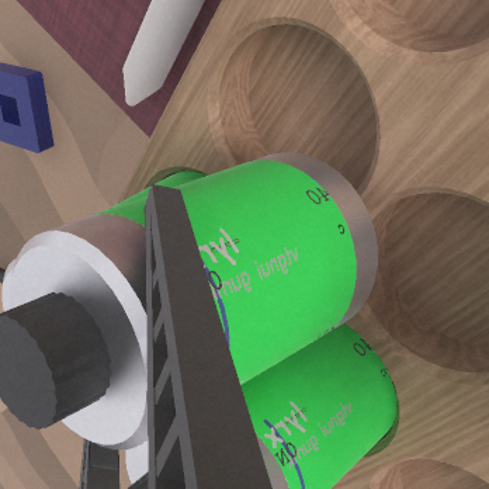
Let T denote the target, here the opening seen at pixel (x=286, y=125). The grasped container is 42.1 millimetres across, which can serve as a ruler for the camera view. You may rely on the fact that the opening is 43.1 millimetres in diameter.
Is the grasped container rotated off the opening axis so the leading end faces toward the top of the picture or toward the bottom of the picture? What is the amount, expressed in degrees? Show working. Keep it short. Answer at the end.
Leading end at [299, 242]
50 mm back along its center line: [145, 313]
If it were straight, that would be at [149, 345]
The difference has a component of 30.1 px toward the top of the picture
At about 5.13 px/mm, that's 30.1 / 5.13 = 5.9 mm
Its back end leans asin(5.9 / 50) = 7° that way, so its leading end points toward the bottom of the picture
=> down, 7°
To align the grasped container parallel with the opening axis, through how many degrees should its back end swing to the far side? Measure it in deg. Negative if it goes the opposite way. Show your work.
If it were straight, the grasped container would be seen about 44° from end-on
It's seen about 40° from end-on
Its back end leans 44 - 40 = 4° to the near side, so its leading end points to the far side
=> 4
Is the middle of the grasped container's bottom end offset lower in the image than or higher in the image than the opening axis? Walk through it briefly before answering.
Leading end at [299, 242], opening at [286, 125]
Gap along the axis ≈ 8.7 mm
Pushed straight in, it lands at [321, 227]
Its miss has a component of 105.2 px toward the bottom of the picture
Scale that way ≈ 4.32 px/mm
Offset = 105.2 / 4.32 = 24.4 mm
=> lower
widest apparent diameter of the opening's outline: 192 px
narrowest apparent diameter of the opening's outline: 151 px
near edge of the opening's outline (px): [354, 75]
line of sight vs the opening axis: 41°
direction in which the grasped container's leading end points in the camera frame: [0.73, -0.35, 0.58]
